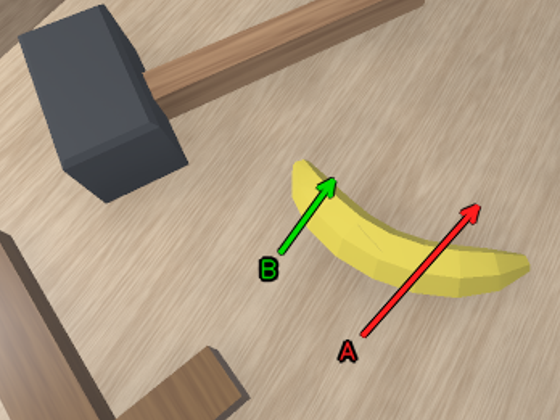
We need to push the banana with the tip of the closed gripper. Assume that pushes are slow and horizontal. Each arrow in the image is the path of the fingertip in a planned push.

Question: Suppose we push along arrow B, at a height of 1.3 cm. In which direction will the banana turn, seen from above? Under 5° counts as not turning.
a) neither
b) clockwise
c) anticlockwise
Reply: b
